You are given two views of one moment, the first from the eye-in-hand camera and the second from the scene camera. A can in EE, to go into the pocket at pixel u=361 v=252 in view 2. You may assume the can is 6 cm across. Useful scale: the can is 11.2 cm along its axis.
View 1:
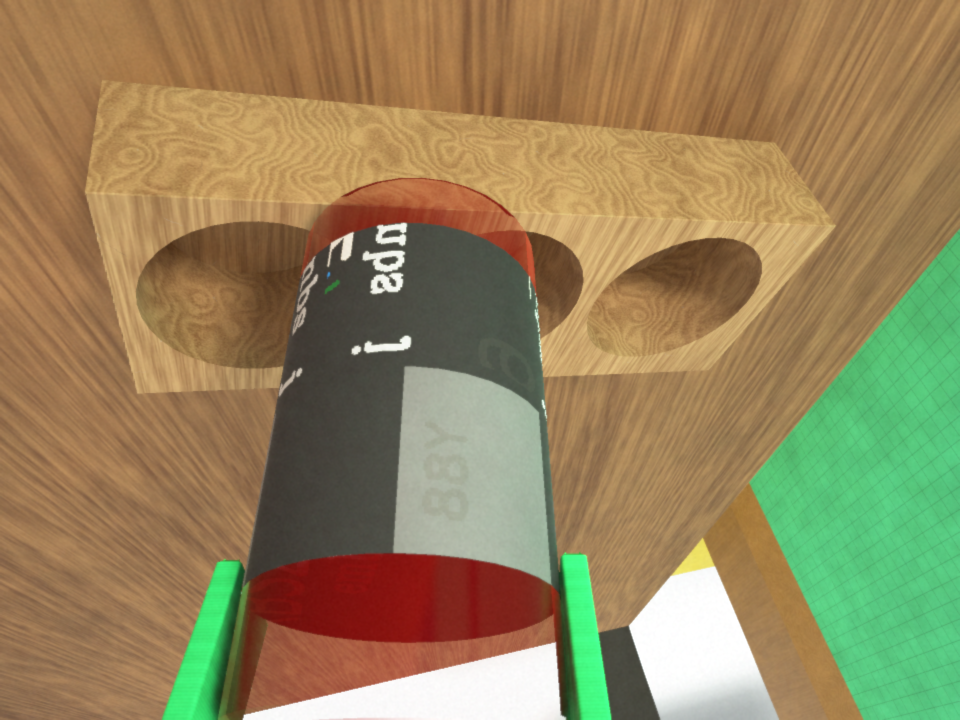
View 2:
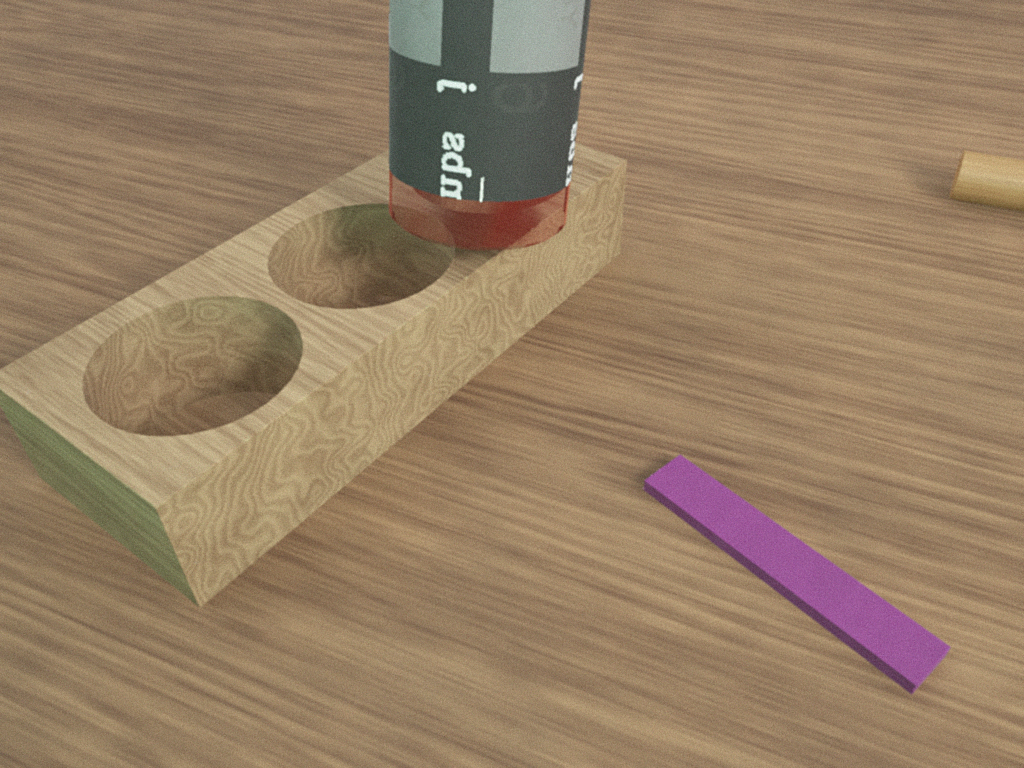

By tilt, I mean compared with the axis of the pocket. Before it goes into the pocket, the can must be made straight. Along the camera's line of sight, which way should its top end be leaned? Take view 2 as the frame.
Toward the camera
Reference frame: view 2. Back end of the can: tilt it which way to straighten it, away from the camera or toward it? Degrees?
Toward the camera, 9.8°
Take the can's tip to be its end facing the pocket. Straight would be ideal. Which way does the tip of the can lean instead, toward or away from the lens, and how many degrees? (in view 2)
Toward the lens, 9.8°
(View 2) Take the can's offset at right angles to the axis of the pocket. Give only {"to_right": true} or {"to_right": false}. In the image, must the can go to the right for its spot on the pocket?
{"to_right": false}
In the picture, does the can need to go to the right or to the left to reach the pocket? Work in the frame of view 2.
It needs to go to the left.
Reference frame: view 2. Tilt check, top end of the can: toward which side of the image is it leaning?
Right
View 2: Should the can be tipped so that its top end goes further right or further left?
left
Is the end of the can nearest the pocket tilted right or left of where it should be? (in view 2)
left
